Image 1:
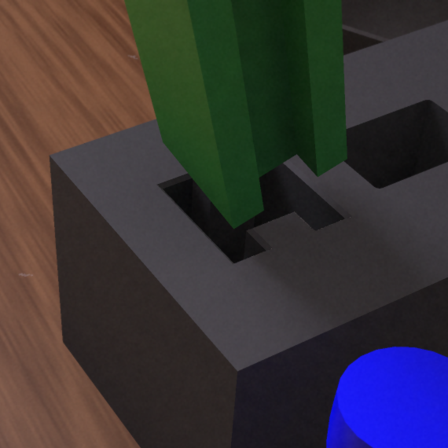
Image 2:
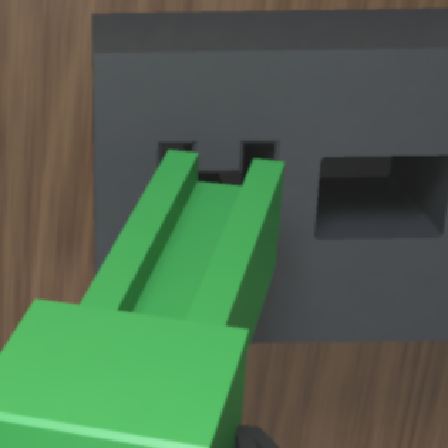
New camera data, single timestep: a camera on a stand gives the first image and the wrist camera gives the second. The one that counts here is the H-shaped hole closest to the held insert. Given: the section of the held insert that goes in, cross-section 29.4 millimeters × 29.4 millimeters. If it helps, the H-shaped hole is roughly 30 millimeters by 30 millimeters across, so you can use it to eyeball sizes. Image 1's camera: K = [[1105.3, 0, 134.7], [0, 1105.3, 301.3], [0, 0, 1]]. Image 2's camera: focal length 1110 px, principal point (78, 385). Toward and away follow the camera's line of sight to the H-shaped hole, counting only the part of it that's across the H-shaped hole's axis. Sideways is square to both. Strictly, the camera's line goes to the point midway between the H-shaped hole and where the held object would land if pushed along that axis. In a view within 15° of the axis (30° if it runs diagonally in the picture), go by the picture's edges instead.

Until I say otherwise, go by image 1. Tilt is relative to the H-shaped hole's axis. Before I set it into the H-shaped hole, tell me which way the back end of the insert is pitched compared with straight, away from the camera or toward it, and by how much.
Toward the camera by 18°
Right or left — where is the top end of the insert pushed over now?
It is pushed over to the left.
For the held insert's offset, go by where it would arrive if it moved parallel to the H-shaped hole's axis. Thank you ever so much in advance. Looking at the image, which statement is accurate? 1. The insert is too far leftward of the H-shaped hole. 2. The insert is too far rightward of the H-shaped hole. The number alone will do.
1
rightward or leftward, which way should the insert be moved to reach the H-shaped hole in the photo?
rightward
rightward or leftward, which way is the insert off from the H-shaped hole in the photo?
leftward
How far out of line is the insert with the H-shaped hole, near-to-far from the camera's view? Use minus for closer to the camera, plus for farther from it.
+1.5 mm
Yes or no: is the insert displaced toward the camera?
No
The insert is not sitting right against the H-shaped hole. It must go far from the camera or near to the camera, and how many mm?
Near to the camera, by 1.5 mm.
